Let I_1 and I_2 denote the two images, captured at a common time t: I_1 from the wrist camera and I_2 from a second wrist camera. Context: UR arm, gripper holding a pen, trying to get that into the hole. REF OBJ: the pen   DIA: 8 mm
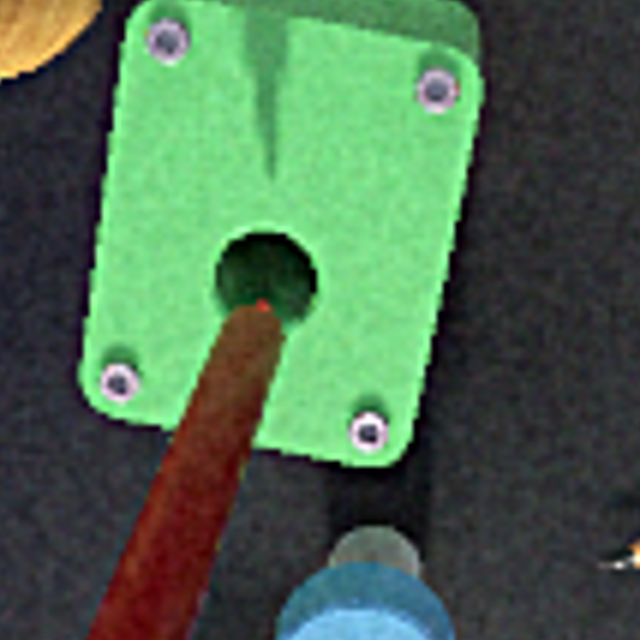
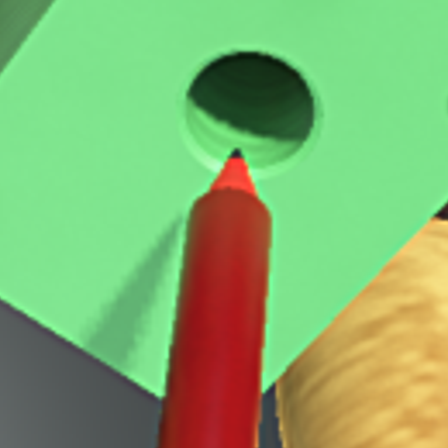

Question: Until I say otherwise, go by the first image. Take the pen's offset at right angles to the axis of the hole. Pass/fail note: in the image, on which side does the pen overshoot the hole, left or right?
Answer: Right
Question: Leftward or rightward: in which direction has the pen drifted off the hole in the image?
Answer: Rightward
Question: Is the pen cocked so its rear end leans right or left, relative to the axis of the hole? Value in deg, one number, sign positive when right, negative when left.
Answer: 0
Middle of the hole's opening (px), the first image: [265, 280]
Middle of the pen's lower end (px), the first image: [265, 302]
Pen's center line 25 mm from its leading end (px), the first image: [239, 371]
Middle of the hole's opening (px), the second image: [249, 115]
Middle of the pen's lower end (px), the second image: [237, 151]
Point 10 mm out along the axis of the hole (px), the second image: [243, 165]
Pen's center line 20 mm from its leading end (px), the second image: [225, 263]
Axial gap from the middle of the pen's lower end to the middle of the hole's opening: 8.4 mm
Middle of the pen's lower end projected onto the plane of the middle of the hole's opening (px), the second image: [241, 109]
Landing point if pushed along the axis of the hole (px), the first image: [272, 283]
